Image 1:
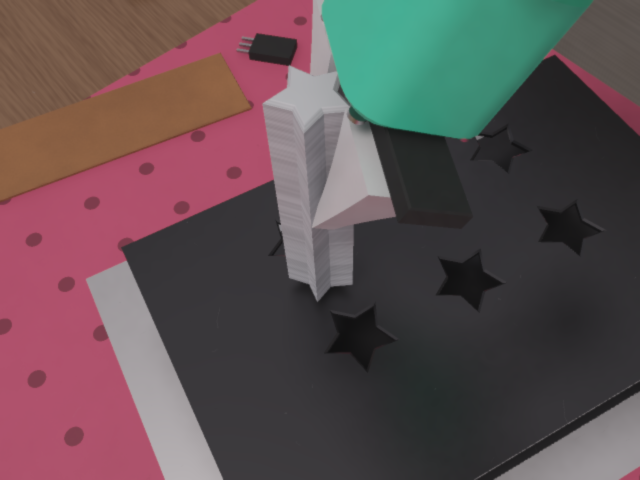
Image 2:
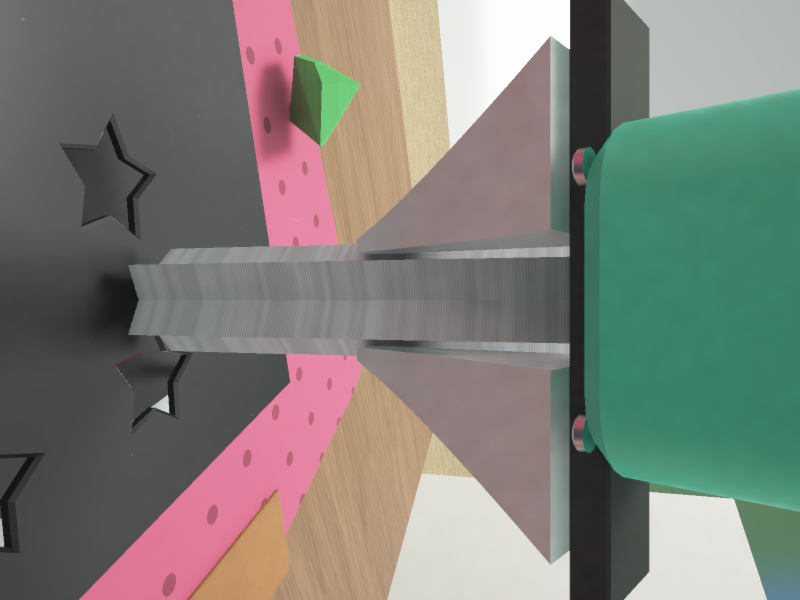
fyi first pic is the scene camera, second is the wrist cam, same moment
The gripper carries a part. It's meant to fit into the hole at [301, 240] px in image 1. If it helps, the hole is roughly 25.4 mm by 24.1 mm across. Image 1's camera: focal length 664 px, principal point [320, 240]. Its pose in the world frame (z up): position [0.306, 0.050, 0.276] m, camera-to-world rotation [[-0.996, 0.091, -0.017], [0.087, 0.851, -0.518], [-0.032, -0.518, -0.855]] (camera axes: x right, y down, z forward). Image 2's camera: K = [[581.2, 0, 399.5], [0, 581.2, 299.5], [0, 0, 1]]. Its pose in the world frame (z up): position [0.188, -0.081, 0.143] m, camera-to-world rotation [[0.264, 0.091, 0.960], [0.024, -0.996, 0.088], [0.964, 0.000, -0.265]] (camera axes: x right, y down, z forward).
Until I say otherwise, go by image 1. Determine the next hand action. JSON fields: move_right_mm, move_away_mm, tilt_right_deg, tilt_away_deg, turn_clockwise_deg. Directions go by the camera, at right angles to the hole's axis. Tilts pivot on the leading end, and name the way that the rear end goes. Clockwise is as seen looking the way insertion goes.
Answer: {"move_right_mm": -7.1, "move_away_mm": 17.9, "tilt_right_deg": 0, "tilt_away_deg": 0, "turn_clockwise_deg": -18}
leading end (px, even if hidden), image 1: [322, 273]
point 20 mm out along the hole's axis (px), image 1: [298, 212]
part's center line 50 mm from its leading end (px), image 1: [317, 198]
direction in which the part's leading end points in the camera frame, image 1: [0.03, 0.52, 0.85]
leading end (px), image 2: [155, 299]
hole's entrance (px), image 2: [157, 377]
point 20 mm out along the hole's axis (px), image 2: [231, 380]
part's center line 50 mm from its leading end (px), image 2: [362, 299]
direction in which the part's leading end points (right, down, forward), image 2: [-0.96, 0.00, 0.26]
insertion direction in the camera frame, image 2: [-0.96, 0.00, 0.26]
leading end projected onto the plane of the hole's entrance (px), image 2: [142, 299]
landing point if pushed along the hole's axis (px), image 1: [322, 278]
